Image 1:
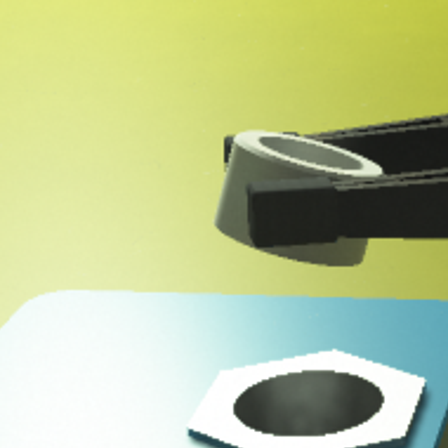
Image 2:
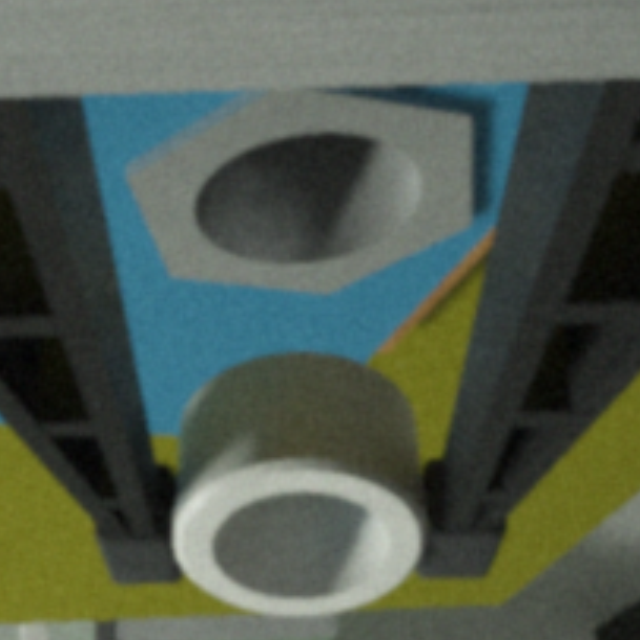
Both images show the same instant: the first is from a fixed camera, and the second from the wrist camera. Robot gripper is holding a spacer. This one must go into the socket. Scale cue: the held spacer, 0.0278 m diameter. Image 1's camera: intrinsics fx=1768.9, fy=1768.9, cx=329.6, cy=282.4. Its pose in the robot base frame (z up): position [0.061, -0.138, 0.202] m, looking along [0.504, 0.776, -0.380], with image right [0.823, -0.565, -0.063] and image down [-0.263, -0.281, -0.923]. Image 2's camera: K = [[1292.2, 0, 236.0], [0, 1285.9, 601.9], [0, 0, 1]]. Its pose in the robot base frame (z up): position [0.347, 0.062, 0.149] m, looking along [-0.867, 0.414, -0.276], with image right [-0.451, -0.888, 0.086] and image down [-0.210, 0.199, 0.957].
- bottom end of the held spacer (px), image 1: (288, 240)
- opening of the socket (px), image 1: (308, 402)
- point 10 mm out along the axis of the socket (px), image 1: (304, 353)
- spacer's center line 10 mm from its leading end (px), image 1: (302, 187)
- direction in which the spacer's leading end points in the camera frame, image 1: [-0.25, 0.94, 0.24]
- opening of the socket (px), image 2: (307, 203)
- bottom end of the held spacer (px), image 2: (297, 438)
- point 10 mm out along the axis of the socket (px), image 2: (316, 275)
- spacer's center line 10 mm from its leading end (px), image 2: (299, 503)
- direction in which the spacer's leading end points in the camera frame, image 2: [0.01, -0.82, 0.58]
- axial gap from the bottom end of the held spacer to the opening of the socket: 31 mm
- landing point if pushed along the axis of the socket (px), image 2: (272, 211)
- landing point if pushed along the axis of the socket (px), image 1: (300, 393)

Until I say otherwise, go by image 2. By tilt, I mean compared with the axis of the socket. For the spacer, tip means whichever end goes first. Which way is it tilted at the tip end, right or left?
right

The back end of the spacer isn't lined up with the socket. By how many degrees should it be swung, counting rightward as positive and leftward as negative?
+3°

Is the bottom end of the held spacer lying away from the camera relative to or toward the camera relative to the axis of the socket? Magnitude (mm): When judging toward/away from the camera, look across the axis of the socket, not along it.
1 mm away

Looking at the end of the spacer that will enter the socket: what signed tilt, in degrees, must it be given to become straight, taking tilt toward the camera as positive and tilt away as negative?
19°

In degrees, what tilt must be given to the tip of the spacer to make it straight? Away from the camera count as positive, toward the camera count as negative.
-19°

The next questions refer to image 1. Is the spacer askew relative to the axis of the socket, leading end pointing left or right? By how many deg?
18 deg left

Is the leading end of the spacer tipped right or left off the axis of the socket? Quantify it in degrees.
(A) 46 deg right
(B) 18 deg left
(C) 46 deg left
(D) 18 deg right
B

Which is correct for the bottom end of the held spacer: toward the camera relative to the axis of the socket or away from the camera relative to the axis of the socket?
away

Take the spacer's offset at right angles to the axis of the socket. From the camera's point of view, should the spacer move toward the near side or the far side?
Toward the near side.
